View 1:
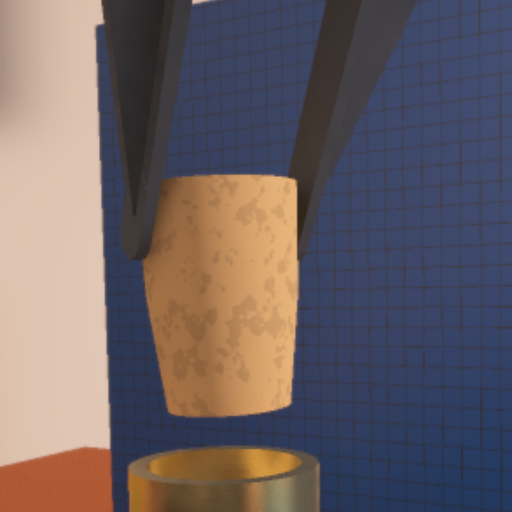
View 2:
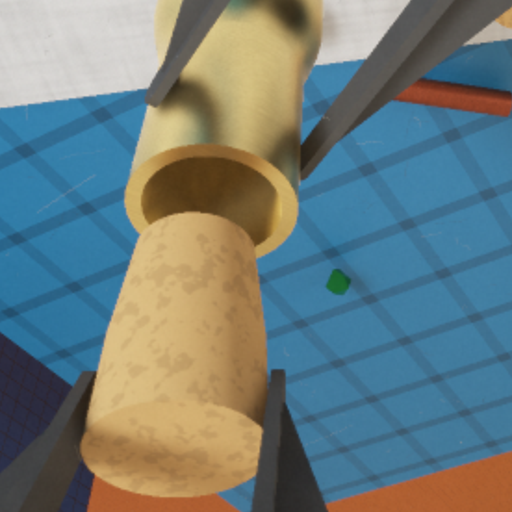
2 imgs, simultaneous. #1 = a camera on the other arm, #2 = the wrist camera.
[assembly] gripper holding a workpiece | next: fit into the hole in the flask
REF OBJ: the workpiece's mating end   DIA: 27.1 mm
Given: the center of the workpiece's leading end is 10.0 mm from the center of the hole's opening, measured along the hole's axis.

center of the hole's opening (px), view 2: [211, 208]
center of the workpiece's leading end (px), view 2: [195, 253]
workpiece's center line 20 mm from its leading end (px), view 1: [223, 297]
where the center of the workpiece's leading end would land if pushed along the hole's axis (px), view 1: [230, 459]
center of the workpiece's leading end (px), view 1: [229, 406]
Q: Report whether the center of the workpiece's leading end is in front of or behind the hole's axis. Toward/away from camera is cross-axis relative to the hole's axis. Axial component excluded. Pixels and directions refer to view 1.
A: behind
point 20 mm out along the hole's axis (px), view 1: [223, 352]
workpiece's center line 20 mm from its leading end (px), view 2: [187, 342]
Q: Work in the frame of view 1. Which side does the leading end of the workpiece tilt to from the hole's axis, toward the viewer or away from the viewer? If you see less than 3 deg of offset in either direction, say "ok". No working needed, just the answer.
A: ok
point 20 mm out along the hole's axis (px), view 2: [199, 288]
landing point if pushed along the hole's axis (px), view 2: [202, 215]
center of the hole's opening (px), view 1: [224, 463]
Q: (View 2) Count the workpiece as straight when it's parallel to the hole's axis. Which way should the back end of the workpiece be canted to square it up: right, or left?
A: It should be canted left.
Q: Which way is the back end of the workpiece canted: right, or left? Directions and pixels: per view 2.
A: It's canted right.
